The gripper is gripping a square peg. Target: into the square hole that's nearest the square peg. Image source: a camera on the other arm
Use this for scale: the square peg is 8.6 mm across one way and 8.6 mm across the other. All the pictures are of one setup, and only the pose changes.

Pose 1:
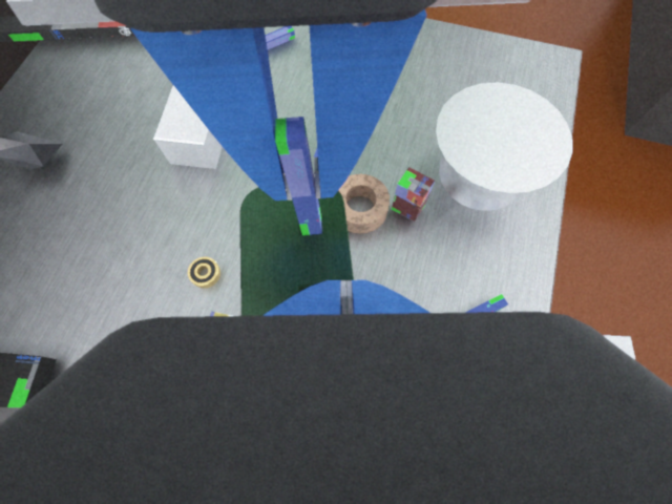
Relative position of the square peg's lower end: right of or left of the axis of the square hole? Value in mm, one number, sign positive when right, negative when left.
+1.2

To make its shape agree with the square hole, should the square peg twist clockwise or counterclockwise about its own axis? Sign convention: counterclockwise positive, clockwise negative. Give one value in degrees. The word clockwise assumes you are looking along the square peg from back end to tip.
+2.0

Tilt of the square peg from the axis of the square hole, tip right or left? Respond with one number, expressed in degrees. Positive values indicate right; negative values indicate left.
+2.0

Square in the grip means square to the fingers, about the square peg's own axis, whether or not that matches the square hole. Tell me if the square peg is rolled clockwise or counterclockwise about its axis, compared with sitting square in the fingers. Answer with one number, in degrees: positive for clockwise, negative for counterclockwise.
0.0

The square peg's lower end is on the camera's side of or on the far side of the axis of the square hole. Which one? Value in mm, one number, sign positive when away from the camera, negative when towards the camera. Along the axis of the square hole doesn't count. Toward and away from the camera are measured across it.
-0.8

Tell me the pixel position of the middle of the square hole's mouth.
(308, 224)

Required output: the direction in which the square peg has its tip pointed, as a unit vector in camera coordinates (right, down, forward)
[0.04, 0.37, 0.93]

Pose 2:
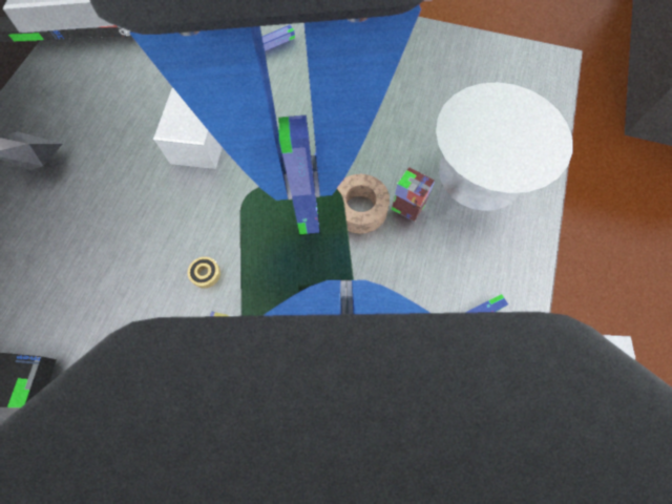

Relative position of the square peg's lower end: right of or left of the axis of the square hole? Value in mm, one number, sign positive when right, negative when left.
0.0

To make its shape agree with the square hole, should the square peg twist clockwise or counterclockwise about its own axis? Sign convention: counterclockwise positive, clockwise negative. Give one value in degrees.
0.0

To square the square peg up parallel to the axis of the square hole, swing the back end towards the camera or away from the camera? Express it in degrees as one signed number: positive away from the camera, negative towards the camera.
0.0

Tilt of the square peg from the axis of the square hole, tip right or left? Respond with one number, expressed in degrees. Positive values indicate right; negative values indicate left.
0.0

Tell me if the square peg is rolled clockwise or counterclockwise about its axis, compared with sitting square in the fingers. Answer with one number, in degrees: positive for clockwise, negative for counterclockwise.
0.0

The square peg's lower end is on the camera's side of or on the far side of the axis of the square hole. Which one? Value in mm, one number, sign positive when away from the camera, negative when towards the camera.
0.0

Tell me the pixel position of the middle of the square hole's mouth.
(308, 224)

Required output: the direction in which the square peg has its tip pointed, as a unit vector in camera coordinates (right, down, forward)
[0.01, 0.38, 0.93]

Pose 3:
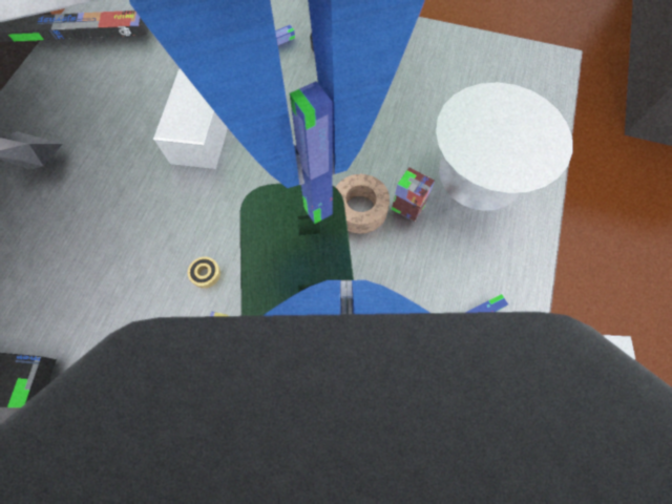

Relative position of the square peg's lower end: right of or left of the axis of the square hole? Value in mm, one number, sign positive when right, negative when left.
+4.8

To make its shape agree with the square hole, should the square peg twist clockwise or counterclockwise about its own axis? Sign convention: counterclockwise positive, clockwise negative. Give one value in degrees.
-25.7

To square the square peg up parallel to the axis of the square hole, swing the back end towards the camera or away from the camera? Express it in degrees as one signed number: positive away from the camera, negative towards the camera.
0.0

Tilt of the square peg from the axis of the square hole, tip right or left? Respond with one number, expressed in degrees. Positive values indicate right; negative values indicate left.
-1.0

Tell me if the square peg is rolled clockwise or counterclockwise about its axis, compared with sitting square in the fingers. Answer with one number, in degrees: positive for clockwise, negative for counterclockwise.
-12.4

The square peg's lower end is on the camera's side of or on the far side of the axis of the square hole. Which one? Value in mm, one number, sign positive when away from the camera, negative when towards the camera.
+0.2

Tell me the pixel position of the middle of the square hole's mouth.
(308, 224)

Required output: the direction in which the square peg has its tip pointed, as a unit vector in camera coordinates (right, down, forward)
[-0.01, 0.38, 0.93]

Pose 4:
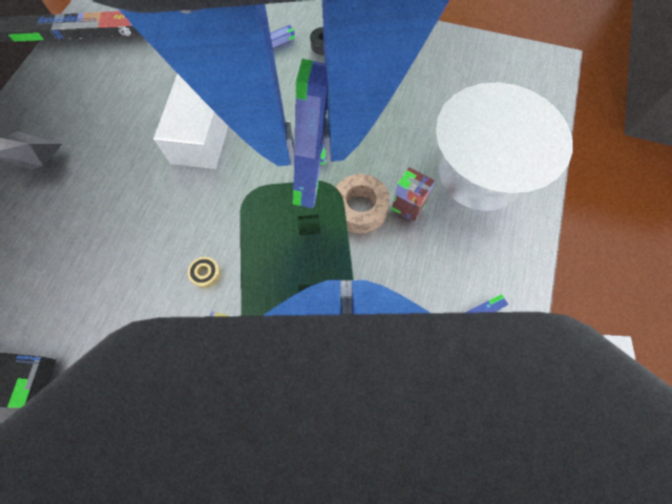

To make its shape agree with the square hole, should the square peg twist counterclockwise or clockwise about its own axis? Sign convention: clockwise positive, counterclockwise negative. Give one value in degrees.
-15.0

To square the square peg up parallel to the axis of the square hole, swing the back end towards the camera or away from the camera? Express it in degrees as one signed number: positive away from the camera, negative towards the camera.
-0.3

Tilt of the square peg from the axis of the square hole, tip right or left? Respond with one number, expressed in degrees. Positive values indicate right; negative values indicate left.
-6.8

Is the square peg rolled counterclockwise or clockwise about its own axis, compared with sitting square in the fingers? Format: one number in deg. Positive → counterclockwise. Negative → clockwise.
-15.0

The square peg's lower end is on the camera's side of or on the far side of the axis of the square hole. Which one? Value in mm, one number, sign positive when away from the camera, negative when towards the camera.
+5.9

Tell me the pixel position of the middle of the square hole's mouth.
(308, 224)

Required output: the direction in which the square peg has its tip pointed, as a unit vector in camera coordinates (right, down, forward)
[-0.11, 0.40, 0.91]

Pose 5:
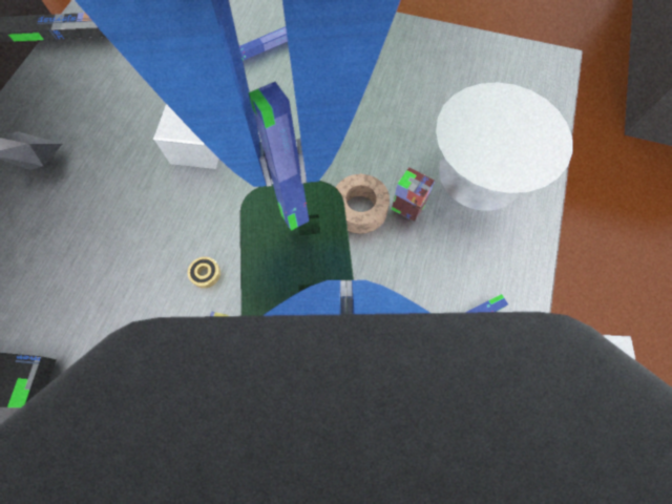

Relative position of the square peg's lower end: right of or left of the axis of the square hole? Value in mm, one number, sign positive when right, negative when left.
-5.3

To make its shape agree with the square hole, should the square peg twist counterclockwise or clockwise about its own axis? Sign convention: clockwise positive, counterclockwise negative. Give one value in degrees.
+24.9

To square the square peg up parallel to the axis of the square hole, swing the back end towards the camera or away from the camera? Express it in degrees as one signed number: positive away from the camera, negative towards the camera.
-4.0

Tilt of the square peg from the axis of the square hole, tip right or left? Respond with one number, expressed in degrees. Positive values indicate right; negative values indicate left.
0.0

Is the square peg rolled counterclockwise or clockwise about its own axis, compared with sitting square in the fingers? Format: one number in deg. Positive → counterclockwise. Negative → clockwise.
+24.9

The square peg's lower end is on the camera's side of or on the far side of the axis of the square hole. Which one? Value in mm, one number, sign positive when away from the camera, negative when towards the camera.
-0.7

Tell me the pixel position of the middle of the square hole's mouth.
(308, 224)

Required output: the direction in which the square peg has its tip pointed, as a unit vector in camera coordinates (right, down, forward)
[0.02, 0.44, 0.90]

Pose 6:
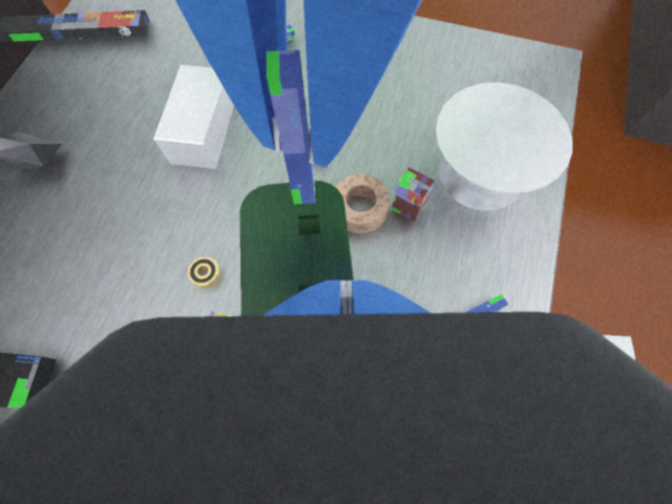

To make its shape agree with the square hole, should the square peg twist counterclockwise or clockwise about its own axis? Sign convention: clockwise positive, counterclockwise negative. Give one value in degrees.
-2.2

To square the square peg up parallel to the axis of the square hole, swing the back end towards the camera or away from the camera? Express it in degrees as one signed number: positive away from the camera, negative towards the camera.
0.0

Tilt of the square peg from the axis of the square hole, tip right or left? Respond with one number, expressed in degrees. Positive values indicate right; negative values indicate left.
0.0

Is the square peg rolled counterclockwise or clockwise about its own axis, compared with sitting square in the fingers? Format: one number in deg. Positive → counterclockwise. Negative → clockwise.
+25.5

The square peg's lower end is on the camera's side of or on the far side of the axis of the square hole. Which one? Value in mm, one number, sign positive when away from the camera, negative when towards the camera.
+3.9

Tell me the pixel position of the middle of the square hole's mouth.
(308, 224)

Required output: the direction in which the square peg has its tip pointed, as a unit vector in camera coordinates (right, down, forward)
[0.01, 0.38, 0.93]

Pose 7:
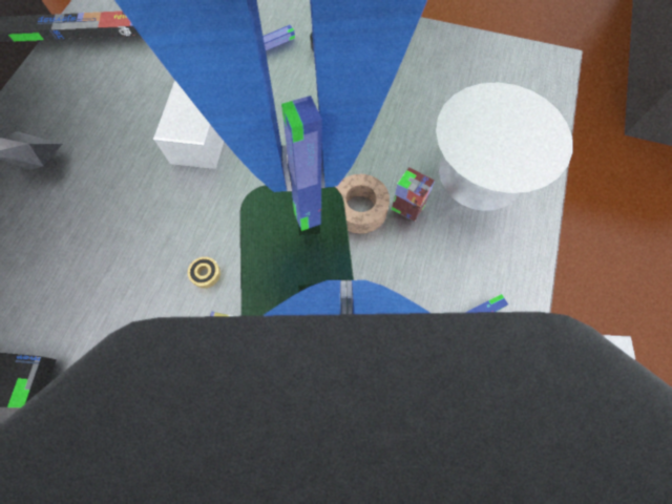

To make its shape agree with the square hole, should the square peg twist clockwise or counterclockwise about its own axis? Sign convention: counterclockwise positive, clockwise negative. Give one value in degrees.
-15.8

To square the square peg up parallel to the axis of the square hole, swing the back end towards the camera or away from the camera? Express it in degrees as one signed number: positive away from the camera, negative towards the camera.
+1.4

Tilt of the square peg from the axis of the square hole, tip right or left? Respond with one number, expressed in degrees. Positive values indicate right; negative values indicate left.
-2.6

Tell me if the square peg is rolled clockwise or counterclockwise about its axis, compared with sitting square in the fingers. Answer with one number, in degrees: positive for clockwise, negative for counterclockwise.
-15.8

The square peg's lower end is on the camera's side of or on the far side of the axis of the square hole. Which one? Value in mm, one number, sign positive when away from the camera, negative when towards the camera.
-2.7

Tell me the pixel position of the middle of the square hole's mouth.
(308, 224)

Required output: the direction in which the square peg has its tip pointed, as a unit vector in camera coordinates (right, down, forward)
[-0.04, 0.36, 0.93]

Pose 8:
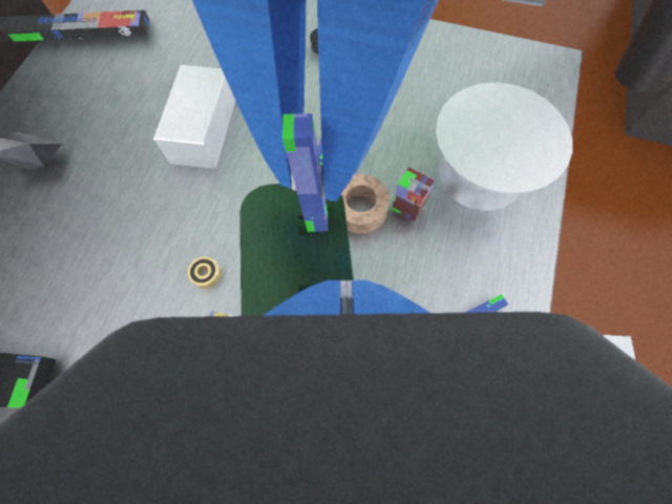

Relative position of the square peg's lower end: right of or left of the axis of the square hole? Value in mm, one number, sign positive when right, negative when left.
+3.9

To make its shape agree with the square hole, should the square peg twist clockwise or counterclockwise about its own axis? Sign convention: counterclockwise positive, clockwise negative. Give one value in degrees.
+4.8

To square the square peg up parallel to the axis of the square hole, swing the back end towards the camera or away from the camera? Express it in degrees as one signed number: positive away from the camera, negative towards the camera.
+0.7

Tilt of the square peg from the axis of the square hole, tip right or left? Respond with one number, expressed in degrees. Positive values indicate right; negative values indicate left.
+2.2

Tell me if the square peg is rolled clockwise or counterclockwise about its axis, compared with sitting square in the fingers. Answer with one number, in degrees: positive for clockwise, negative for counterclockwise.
-22.8

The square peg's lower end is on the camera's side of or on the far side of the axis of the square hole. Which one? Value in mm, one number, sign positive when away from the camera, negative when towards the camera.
-0.8

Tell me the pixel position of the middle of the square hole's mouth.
(308, 224)

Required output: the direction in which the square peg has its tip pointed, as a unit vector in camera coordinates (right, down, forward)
[0.05, 0.36, 0.93]
